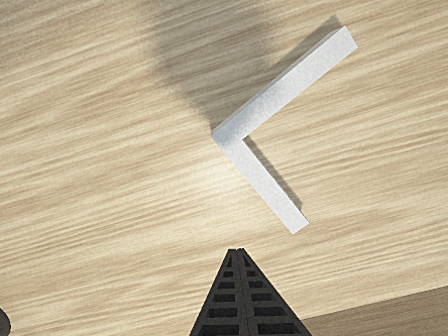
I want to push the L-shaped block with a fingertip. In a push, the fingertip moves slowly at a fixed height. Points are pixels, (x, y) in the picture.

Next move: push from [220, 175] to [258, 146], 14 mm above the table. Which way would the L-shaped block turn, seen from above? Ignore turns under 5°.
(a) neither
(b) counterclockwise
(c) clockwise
a
